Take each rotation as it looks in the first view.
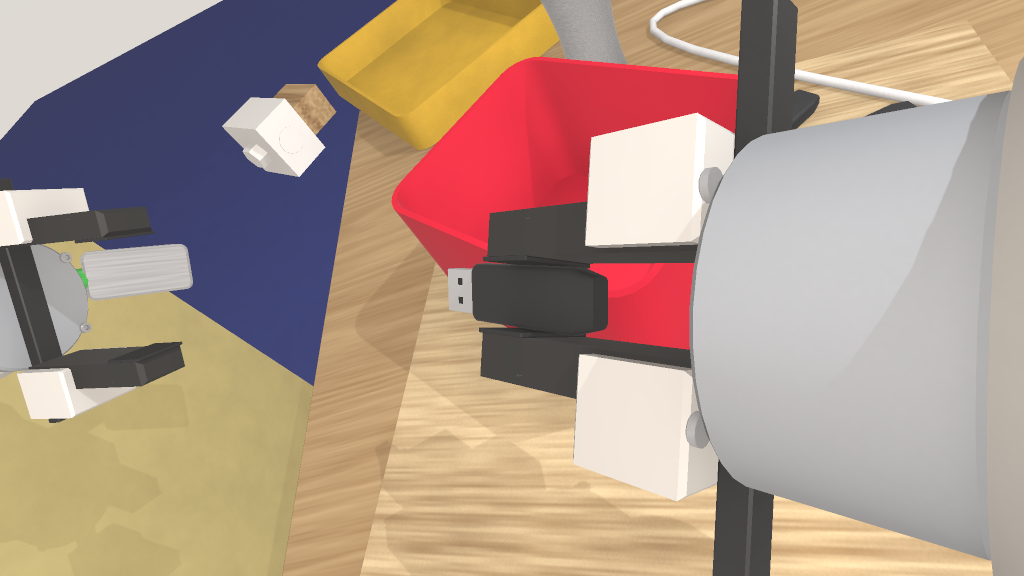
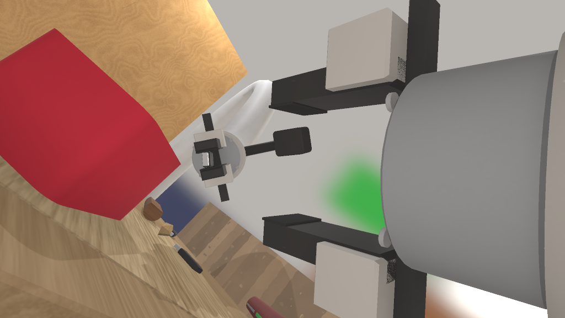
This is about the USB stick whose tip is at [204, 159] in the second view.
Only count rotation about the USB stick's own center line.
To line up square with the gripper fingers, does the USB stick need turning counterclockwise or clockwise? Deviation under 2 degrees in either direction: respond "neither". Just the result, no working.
Clockwise

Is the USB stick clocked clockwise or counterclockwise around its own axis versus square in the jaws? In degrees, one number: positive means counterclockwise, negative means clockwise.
8
